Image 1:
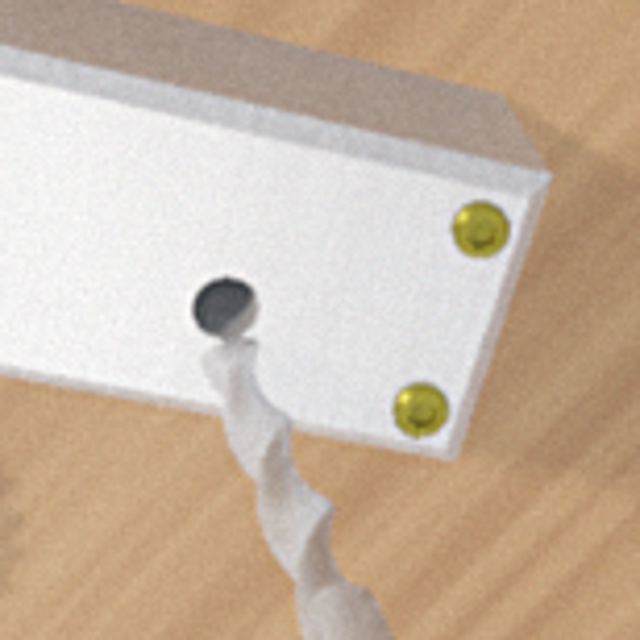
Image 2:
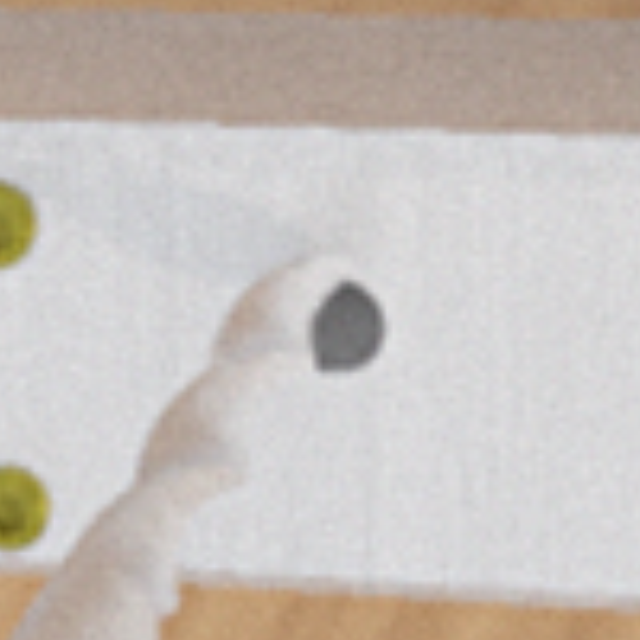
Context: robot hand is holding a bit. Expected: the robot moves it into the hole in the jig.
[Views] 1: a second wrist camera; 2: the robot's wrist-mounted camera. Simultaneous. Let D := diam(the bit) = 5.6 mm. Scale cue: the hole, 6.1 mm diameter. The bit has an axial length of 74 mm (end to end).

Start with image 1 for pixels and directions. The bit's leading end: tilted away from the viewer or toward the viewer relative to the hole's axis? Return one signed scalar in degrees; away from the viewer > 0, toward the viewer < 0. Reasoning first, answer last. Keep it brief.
Leading end at [229, 352]
30 mm back along its center line: [304, 532]
If it were straight, that would be at [265, 529]
The difference has a component of 12.4 px away from the viewer
At about 11.79 px/mm, that's 12.4 / 11.79 = 1.1 mm
Its tail end leans asin(1.1 / 30) = 2° that way, so its leading end points toward the viewer
So: -2
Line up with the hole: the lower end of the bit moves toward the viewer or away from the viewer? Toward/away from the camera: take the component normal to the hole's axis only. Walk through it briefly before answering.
Image 1: leading end at [229, 352], hole at [225, 307]
Image 2: leading end at [308, 279], hole at [333, 325]
Let g be the gap along the axis, d the offset away from image 1's camera, and s the offset to the right in image 1
s ≈ -0.4 mm
In image 1 it looks 3.9 mm out along the axis: 0.42 g + 0.91 d = 3.9
In image 2 it looks -2.0 mm out along the axis: 0.4 g - 0.67 d + 0.63 s = -2.0
Solving: g = 1.6 mm, d = 3.6 mm
So: Toward
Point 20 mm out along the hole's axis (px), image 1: [247, 413]
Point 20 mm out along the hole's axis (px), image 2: [284, 473]
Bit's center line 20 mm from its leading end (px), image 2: [218, 424]
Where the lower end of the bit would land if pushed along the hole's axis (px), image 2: [311, 269]
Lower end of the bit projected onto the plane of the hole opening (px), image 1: [228, 345]
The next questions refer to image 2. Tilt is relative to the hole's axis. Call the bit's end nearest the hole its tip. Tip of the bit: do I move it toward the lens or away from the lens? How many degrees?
Away from the lens, 2°
